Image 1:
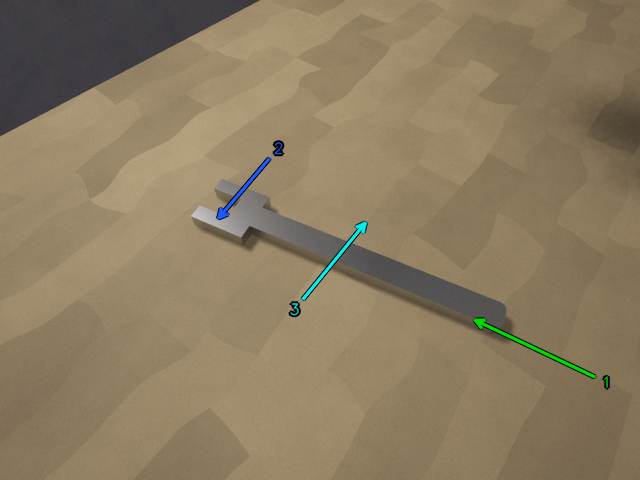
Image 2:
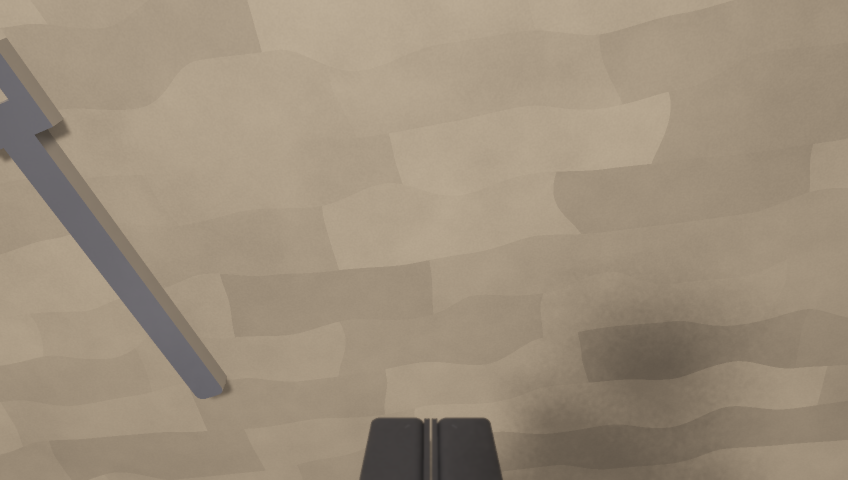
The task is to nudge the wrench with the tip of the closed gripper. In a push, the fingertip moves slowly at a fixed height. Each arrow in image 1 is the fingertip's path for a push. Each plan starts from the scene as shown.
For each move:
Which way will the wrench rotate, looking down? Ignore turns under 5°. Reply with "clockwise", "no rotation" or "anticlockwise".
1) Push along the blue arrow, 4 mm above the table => anticlockwise
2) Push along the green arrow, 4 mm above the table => no rotation
